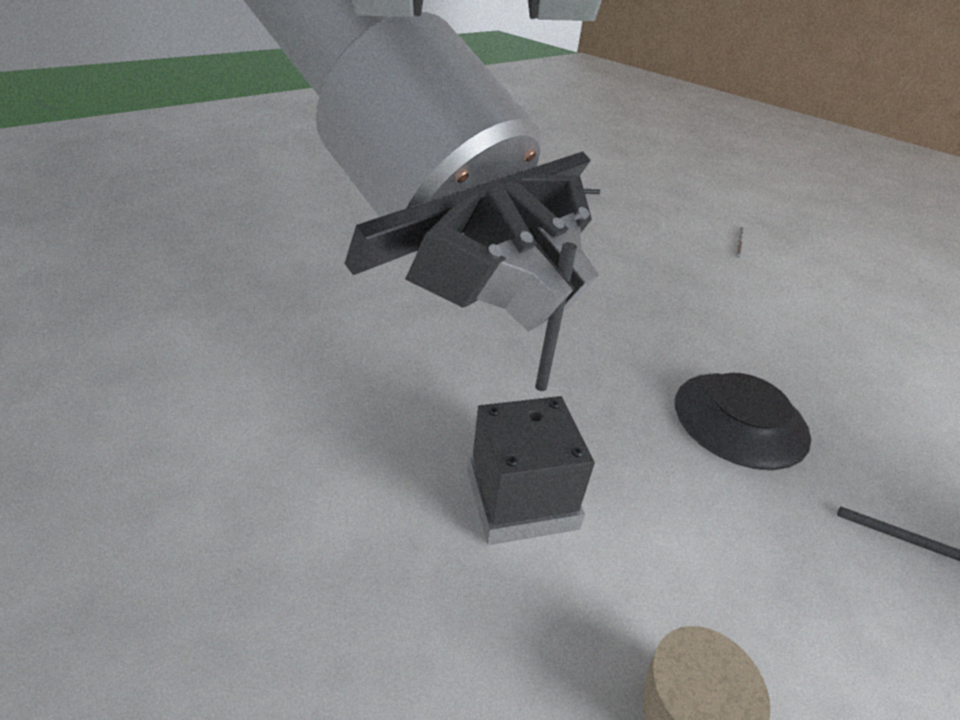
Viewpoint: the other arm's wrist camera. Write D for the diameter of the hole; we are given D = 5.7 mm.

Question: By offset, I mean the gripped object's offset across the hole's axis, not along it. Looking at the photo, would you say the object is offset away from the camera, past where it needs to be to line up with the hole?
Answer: Yes
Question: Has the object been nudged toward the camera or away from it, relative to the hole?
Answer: Away from it
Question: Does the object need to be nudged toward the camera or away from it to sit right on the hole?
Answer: Toward it
